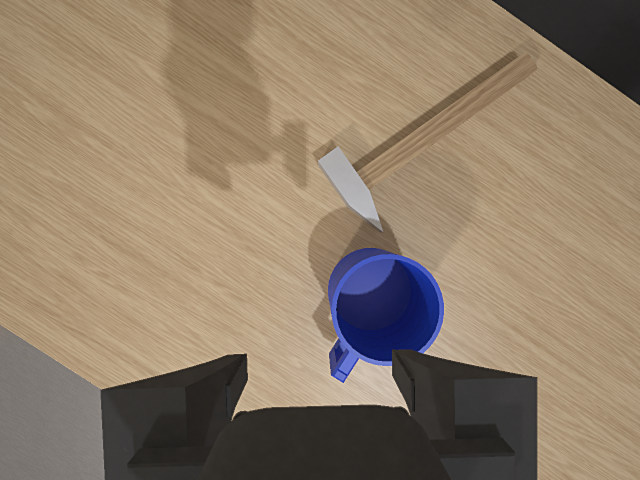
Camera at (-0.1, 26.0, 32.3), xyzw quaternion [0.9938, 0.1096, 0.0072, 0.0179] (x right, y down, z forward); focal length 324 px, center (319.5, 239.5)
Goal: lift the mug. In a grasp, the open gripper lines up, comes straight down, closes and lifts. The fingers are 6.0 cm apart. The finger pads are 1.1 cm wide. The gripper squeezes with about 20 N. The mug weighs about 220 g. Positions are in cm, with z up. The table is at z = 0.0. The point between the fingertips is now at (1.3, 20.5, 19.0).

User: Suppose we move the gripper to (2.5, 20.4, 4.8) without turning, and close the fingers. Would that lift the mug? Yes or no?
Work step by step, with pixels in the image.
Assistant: Open fingertips: (297, 299) and (367, 298)
Their height above the table: 4.8 cm
Way in: clear.
The fingers overlap it by 3.2 cm from their tips.
Width at the pads: 0.4 cm
Once gripped, the pads press on it about 5° from head-on.
Weight: about 220 g
Center of mass: (373, 302), 3.8 cm horizontally from the middle of where it's gripped
The pads can hold that.
Answer: Yes
